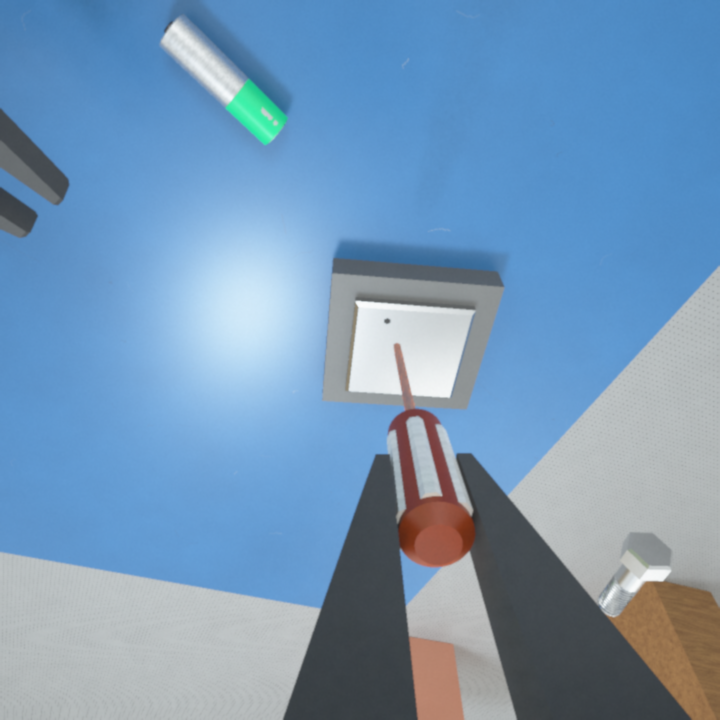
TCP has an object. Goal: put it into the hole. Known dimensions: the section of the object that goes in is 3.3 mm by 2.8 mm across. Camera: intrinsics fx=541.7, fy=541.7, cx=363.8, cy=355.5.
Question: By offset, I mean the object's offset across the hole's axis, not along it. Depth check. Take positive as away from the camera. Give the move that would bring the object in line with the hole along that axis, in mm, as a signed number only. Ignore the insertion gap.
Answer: +11.8
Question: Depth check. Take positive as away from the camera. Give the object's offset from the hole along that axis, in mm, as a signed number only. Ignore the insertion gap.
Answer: -11.8
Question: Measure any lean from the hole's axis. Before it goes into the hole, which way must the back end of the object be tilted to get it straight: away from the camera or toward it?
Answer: The back end must be tilted 21° away from the camera.
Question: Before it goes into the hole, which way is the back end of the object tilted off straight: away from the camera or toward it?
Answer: The back end is tilted 21° toward the camera.
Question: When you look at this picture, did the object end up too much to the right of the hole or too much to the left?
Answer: right
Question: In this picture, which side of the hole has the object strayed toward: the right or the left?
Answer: It has strayed toward the right.
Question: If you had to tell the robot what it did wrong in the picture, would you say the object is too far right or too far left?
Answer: I'd say it's too far right.
